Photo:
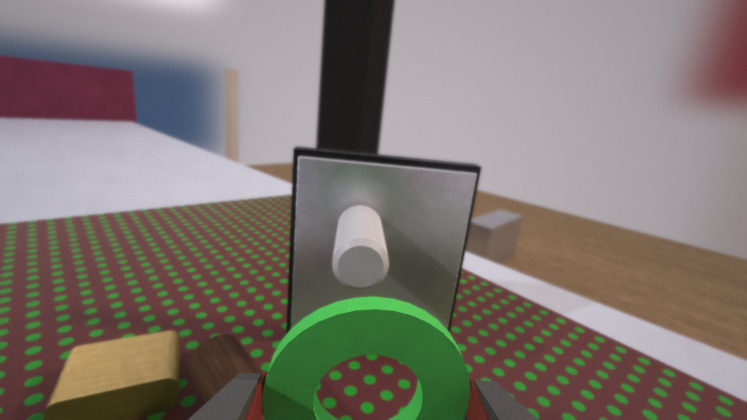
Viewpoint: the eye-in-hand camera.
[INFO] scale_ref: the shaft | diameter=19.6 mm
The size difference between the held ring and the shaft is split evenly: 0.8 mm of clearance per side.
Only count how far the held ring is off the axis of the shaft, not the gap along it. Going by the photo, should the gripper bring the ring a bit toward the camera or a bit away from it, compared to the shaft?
A bit toward the camera, 2.0 mm.

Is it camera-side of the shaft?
No.

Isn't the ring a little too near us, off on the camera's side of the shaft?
No

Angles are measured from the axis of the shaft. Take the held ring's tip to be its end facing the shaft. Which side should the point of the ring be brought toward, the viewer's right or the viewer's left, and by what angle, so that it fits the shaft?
The viewer's right, 2°

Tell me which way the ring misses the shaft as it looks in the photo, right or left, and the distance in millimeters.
Right, 0.7 millimeters
